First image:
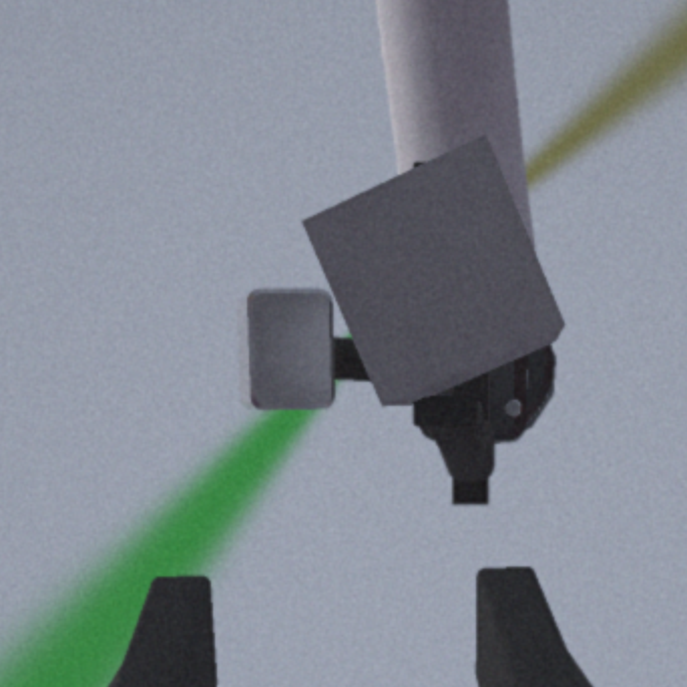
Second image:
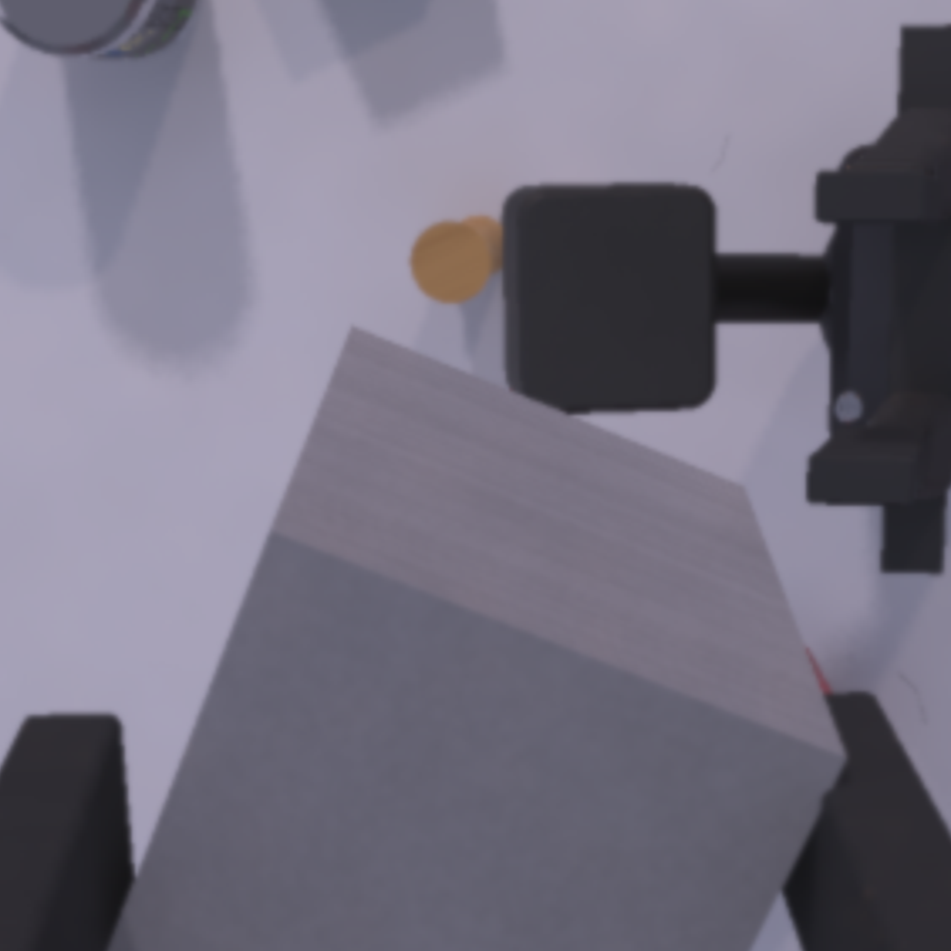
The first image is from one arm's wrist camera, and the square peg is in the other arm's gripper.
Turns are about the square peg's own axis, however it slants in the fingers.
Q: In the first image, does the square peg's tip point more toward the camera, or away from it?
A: Toward
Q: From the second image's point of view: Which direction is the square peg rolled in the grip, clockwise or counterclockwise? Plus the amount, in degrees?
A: 23 degrees clockwise
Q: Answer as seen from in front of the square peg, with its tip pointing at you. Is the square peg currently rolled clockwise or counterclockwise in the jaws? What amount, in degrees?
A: 23 degrees counterclockwise
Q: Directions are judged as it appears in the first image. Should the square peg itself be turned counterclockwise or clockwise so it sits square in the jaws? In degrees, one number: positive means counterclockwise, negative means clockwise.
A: -23
